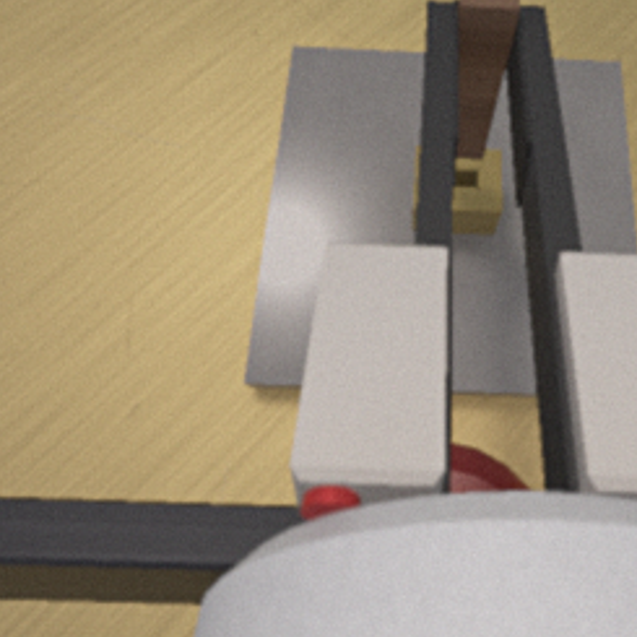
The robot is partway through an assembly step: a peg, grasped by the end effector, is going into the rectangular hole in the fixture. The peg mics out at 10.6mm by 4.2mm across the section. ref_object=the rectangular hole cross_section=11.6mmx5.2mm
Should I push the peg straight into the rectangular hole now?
Yes. It's lined up and straight, so guide it straight in.

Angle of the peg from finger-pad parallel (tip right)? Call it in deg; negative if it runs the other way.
0

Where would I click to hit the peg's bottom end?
(463, 151)

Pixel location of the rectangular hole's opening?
(458, 177)

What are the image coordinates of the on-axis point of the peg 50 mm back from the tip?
(479, 60)

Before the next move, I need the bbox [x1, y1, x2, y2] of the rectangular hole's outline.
[437, 168, 478, 187]

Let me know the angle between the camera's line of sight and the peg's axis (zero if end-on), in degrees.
22°

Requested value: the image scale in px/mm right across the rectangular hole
3.5

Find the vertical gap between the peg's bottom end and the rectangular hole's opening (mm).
19.8 mm

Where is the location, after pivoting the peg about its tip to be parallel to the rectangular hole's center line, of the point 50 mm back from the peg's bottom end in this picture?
(479, 61)

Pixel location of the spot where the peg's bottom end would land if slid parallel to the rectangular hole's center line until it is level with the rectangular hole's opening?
(458, 177)
